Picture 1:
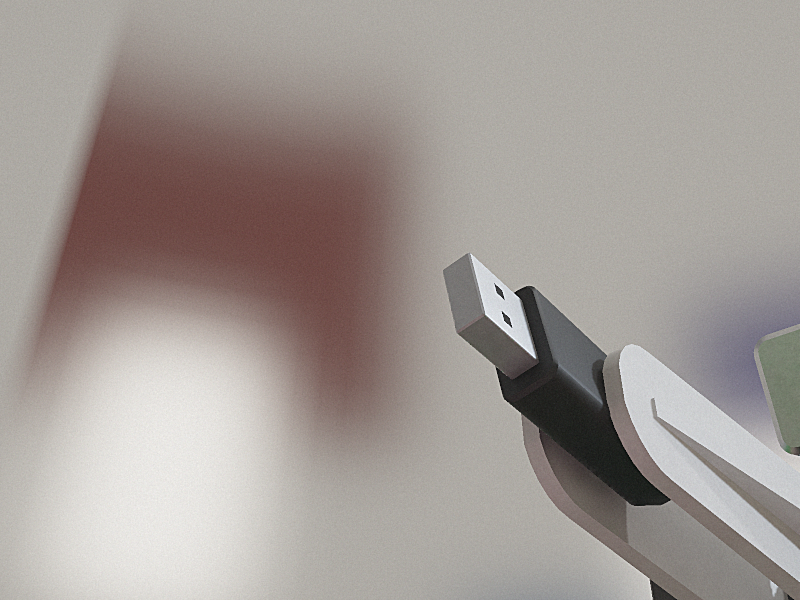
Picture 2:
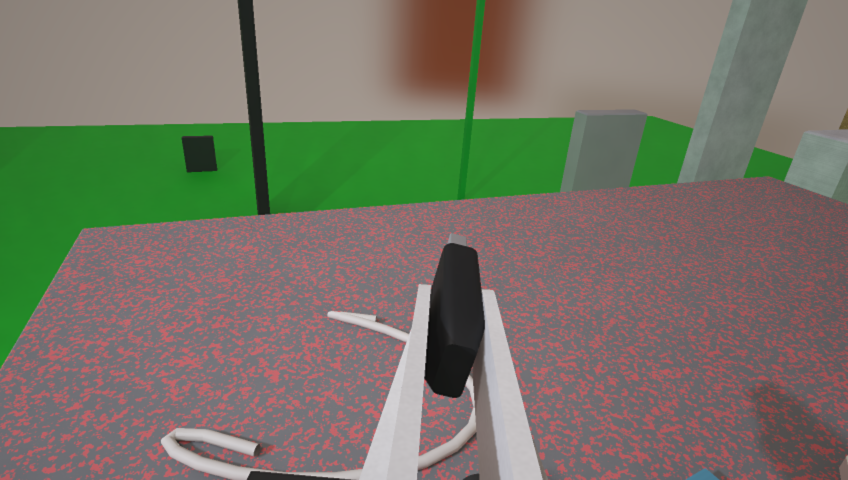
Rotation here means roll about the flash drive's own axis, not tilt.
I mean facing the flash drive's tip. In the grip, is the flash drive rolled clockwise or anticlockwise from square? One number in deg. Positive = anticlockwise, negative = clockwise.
10
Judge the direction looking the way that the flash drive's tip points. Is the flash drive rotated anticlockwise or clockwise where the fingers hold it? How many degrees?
Clockwise, 10 deg
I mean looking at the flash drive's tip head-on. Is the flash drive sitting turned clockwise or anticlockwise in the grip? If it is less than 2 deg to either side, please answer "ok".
Anticlockwise
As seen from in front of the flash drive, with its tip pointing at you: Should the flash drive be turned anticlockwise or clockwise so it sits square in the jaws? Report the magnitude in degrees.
Clockwise, 10 deg
